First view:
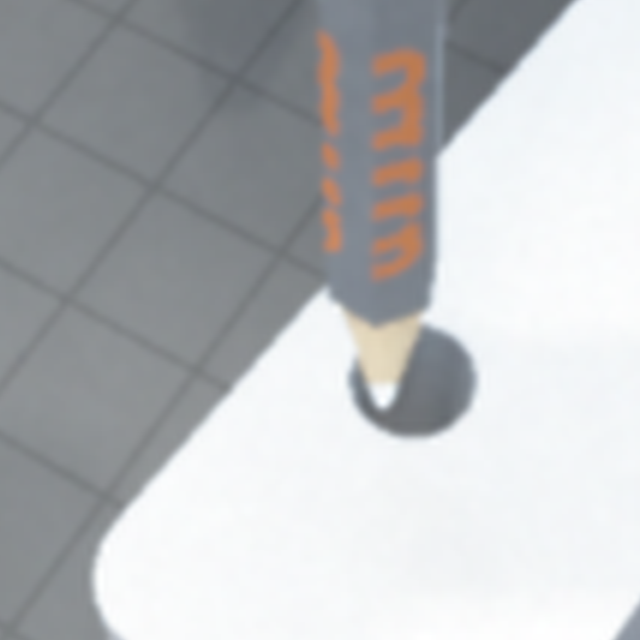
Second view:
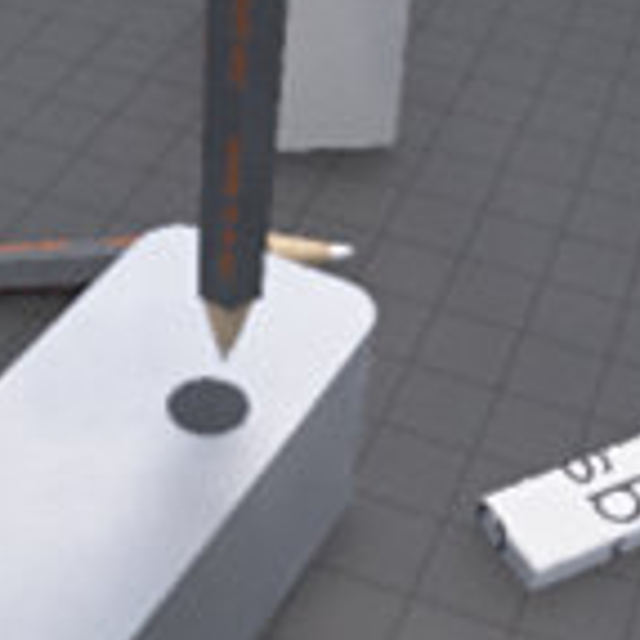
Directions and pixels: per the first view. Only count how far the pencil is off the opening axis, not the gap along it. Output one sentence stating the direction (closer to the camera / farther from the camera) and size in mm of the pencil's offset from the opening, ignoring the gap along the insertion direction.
The pencil is 4 mm closer to the camera.
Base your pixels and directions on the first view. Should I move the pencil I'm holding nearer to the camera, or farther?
I should move it farther.
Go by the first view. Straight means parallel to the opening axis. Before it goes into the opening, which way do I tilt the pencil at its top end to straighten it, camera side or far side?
Camera side
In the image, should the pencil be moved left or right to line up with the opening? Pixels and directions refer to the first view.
Right
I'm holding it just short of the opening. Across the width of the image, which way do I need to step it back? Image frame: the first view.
To the right.
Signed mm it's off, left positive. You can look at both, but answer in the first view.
3 mm
